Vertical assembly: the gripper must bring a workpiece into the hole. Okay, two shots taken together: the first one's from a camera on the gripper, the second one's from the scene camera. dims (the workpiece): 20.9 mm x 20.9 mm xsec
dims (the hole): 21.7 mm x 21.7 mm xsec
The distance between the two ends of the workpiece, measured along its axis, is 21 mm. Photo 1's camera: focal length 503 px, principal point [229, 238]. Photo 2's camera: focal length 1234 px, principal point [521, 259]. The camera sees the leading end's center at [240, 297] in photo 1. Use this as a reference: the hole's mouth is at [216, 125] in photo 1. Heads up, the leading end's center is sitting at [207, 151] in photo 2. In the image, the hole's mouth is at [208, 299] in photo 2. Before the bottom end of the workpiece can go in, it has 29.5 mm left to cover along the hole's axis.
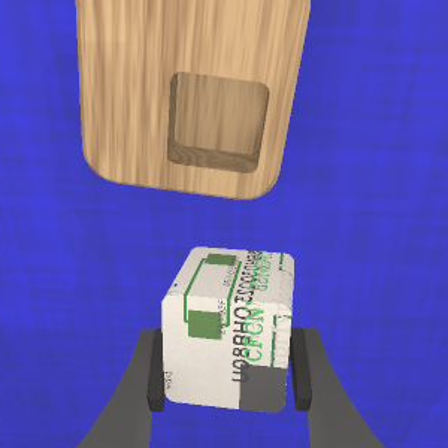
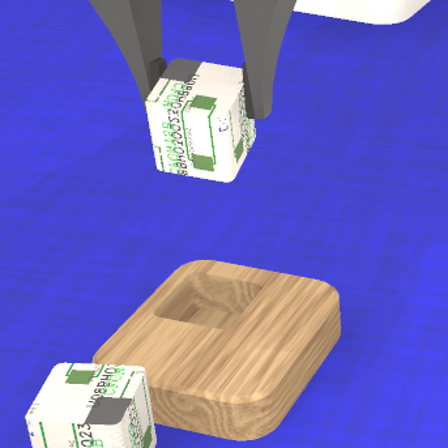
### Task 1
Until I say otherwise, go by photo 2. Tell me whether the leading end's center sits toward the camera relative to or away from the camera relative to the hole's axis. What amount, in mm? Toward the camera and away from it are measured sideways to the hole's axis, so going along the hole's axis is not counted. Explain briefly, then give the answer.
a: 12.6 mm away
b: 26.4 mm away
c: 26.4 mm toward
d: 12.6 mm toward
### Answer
Photo 2: leading end at [207, 151], hole at [208, 299]
Photo 1: leading end at [240, 297], hole at [216, 125]
Let g be the gap along the axis, d the offset away from photo 2's camera, and s the offset to the right in photo 2
s ≈ 4.2 mm
In photo 2 it looks 39.1 mm out along the axis: 0.83 g + 0.55 d = 39.1
In photo 1 it looks 13.1 mm across the axis (right is positive): 0.62 d - 0.78 s = 13.1
Solving: g = 29.6 mm, d = 26.4 mm
Answer: b
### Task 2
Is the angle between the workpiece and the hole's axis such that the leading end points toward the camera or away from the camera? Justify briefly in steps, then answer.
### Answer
Leading end at [207, 151]
20 mm back along its center line: [198, 90]
If it were straight, that would be at [198, 81]
The difference has a component of 7.3 px toward the camera
At about 1.63 px/mm, that's 7.3 / 1.63 = 4.5 mm
Its tail end leans asin(4.5 / 20) = 13° that way, so its leading end points away from the camera
Answer: away
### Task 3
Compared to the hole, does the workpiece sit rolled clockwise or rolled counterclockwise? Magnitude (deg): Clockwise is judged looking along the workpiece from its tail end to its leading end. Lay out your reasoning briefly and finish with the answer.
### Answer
Across its leading end, its midline runs from [169, 144] to [245, 157]
Matched to the hole, that would run from [171, 142] to [243, 160]
So it's rolled about 7° counterclockwise
Answer: counterclockwise, 7°
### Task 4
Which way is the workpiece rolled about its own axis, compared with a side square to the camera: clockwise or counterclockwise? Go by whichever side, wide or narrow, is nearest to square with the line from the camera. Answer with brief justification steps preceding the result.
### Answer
Across its leading end, its midline runs from [169, 144] to [245, 157]
Square to the camera, that would run from [166, 155] to [247, 146]
So it's rolled about 25° clockwise
Answer: clockwise
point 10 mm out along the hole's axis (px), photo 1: [212, 141]
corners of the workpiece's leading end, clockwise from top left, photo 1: [189, 246], [295, 254], [288, 346], [189, 337]
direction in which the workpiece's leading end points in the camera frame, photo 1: [0.14, -0.35, 0.93]
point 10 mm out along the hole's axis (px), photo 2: [204, 267]
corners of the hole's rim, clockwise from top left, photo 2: [191, 271], [265, 285], [227, 330], [149, 315]
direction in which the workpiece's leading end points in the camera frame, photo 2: [-0.07, 0.70, 0.71]
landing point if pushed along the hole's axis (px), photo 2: [218, 246]
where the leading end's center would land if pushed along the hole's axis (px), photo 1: [245, 223]
